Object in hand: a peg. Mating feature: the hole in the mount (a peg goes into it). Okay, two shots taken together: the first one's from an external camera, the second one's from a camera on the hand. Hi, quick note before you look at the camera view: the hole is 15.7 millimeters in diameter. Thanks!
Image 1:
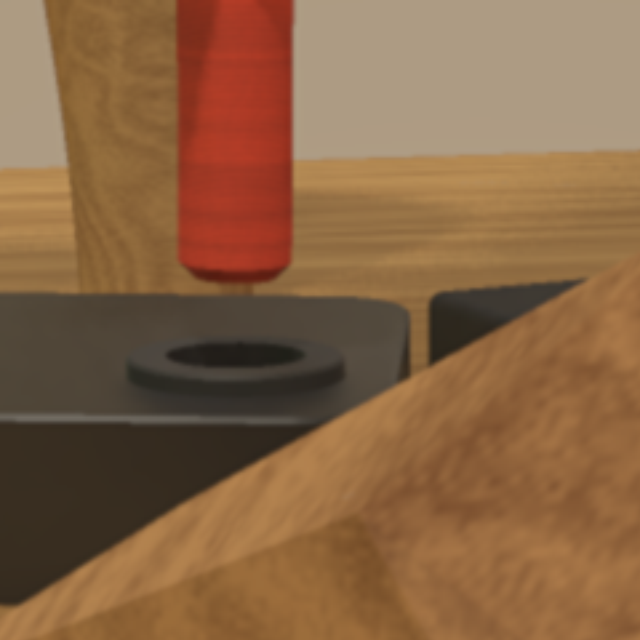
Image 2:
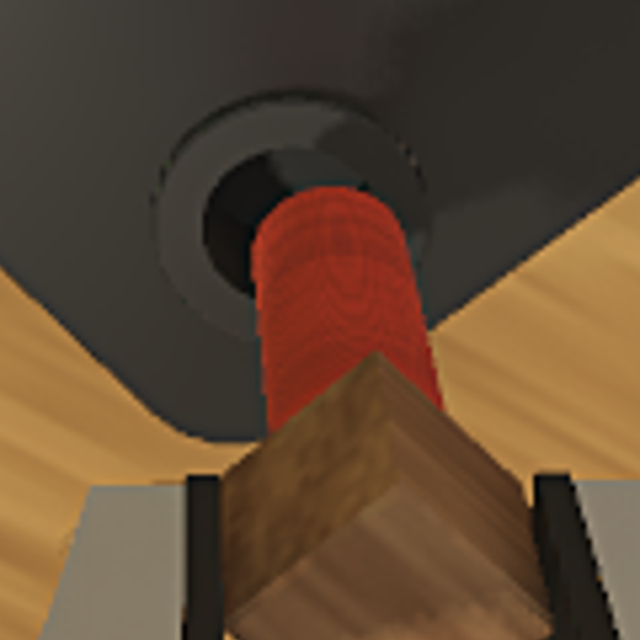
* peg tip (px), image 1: (235, 277)
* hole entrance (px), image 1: (235, 355)
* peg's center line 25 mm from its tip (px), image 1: (235, 46)
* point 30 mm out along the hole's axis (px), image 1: (230, 77)
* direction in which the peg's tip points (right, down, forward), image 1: [-0.02, 0.94, 0.34]
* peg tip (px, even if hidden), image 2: (327, 244)
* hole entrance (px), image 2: (290, 227)
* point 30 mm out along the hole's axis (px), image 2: (308, 420)
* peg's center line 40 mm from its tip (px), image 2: (377, 542)
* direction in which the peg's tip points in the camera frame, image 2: [-0.02, -0.38, 0.92]
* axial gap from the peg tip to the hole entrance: 7.9 mm
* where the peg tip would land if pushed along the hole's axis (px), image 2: (322, 200)
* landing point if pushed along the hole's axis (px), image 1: (236, 348)
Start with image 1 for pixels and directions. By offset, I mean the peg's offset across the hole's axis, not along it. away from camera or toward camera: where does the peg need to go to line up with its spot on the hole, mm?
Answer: toward camera, 3.8 mm
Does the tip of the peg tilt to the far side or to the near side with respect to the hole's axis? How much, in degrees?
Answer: near side, 1 degree
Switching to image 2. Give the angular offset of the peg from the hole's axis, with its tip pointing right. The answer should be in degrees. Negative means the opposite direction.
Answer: -1
